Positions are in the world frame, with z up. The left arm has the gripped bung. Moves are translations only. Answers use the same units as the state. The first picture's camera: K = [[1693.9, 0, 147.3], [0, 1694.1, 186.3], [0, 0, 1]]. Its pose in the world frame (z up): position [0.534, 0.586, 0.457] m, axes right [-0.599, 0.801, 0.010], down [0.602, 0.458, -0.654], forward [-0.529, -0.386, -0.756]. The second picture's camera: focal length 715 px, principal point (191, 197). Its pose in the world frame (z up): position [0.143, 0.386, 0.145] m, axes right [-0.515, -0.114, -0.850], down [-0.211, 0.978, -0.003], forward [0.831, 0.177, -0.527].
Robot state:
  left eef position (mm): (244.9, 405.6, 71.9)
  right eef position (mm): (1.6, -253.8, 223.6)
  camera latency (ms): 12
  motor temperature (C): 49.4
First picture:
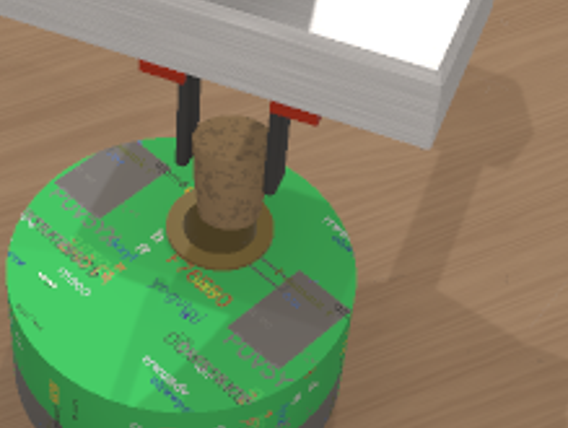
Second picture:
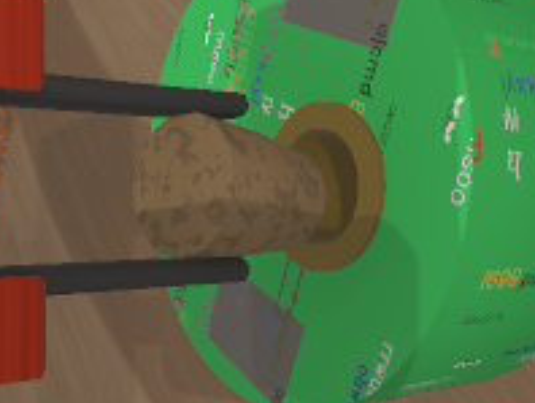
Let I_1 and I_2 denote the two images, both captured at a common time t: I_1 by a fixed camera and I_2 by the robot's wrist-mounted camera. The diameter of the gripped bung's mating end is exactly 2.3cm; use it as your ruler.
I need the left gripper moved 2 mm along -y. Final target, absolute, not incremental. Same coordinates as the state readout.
(244.9, 403.6, 71.9)

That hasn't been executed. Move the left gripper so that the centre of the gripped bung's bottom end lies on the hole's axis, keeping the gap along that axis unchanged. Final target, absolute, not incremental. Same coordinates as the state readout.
(245.7, 403.1, 71.9)
